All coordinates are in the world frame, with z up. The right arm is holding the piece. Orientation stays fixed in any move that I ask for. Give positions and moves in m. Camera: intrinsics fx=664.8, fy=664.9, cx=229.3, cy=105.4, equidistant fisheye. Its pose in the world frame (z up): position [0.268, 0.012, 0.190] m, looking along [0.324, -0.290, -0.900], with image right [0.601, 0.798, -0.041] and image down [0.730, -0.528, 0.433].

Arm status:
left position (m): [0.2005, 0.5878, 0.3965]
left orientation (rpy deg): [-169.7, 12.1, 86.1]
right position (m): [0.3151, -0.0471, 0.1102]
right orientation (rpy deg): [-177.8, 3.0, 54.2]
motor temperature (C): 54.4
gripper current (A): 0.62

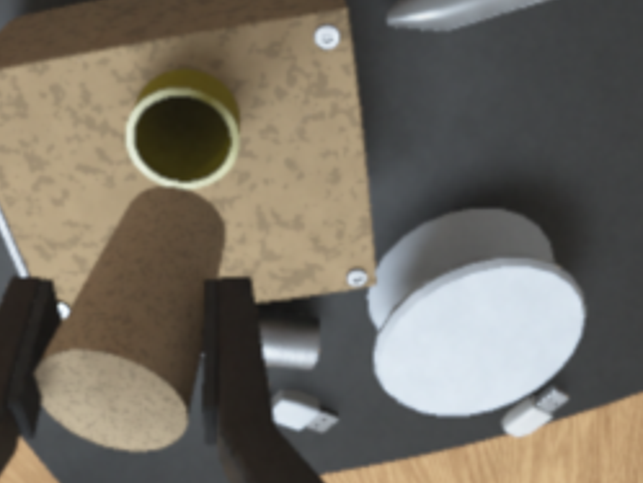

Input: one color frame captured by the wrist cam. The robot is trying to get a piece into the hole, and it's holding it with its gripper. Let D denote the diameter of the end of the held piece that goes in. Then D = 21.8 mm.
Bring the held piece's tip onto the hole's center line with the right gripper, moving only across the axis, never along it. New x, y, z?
[0.3106, -0.0452, 0.1102]

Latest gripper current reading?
0.62 A

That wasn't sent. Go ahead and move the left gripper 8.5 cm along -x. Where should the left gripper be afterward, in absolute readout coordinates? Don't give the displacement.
[0.1155, 0.5878, 0.3965]
